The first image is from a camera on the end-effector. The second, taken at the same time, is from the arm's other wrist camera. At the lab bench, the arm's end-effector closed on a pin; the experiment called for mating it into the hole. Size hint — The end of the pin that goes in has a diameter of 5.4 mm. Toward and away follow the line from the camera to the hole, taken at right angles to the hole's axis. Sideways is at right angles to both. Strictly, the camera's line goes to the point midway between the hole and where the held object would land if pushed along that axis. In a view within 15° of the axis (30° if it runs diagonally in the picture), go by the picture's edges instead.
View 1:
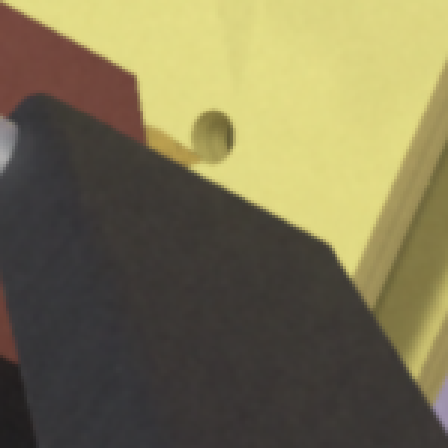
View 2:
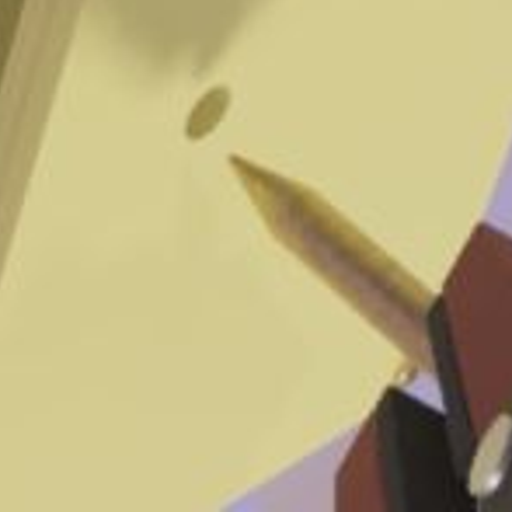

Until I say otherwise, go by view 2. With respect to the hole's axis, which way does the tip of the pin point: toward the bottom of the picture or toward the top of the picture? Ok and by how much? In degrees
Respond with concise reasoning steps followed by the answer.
Tip at (230, 157)
20 mm back along its center line: (395, 303)
If it were straight, that would be at (401, 291)
The difference has a component of 12.5 px toward the bottom of the picture
At about 12.45 px/mm, that's 12.5 / 12.45 = 1.0 mm
Its back end leans asin(1.0 / 20) = 3° that way, so its tip points toward the top of the picture
Answer: up, 3 degrees

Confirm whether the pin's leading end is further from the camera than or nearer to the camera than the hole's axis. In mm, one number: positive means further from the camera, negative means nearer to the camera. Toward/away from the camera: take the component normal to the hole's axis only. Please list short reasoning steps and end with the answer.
View 2: tip at (230, 157), hole at (208, 112)
View 1: tip at (198, 160), hole at (212, 137)
Let g be the gap along the axis, d the offset away from view 2's camera, and s the offset downward in view 2
s ≈ 1.9 mm
In view 2 it looks 3.9 mm out along the axis: 0.88 g + 0.48 d = 3.9
In view 1 it looks 2.4 mm across the axis (down is positive): -0.86 d - 0.51 s = 2.4
Solving: g = 6.6 mm, d = -3.9 mm
Answer: -3.9

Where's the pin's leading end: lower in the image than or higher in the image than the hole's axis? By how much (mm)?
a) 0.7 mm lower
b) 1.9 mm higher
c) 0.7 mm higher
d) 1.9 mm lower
d
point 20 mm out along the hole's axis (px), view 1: (84, 128)
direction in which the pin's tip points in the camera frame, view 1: [0.70, 0.15, 0.70]
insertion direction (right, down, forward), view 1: [0.72, 0.09, 0.69]
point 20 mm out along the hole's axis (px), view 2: (370, 238)
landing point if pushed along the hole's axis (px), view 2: (178, 116)
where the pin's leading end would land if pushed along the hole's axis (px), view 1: (238, 162)
